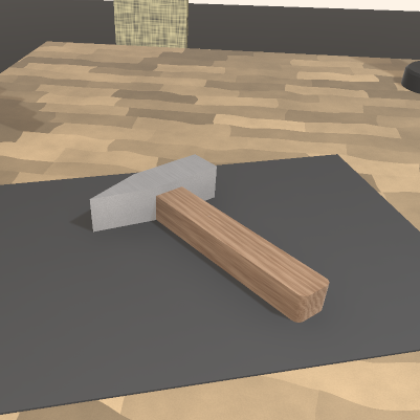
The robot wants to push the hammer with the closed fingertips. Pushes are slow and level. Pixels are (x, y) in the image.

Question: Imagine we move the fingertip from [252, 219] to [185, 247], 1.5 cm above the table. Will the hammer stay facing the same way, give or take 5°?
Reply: No.
